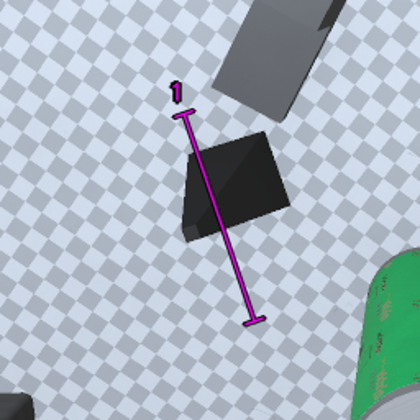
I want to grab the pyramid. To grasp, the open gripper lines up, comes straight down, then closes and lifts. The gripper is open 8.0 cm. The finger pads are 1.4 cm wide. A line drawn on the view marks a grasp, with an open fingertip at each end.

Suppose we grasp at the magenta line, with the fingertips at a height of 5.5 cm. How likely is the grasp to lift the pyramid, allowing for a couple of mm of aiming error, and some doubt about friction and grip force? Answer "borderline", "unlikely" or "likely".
likely
